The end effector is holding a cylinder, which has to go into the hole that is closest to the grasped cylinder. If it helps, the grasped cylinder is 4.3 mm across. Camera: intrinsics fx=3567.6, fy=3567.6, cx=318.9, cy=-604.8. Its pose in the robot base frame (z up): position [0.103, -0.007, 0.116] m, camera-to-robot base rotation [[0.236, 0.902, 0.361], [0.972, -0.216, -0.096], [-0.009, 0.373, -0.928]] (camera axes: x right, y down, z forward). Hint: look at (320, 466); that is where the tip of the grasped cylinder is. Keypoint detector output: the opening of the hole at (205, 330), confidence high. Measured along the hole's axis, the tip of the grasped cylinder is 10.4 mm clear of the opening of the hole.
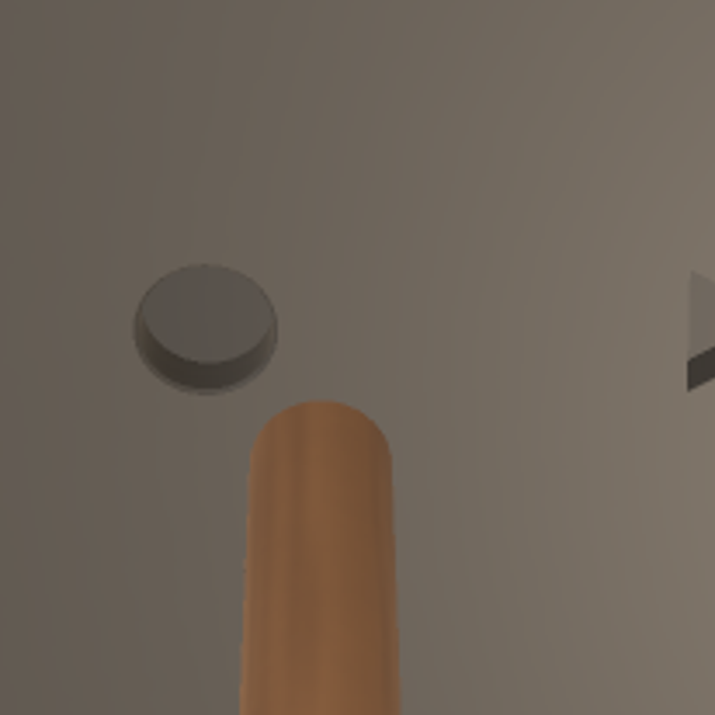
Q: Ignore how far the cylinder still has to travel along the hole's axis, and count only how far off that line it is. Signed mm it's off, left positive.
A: -3.8 mm
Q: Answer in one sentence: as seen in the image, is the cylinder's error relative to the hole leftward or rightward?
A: Its error is rightward.
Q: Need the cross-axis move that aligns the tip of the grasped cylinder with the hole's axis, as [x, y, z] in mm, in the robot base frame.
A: [0.4, -4.0, 0.2]
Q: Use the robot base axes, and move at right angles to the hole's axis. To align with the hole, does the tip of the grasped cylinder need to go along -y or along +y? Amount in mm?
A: -y, 4.0 mm
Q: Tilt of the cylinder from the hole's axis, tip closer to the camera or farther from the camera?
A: Farther
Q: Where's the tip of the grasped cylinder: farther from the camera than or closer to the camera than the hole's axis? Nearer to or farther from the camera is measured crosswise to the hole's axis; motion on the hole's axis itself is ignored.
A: Closer
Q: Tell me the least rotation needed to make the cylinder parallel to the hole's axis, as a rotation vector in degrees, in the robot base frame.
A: [1, 2, 0]
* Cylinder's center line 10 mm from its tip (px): (320, 653)
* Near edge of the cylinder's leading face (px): (324, 400)
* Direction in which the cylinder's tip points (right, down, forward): [0.00, -0.21, 0.98]
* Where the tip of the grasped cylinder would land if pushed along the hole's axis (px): (323, 294)
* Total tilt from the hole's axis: 2.1°
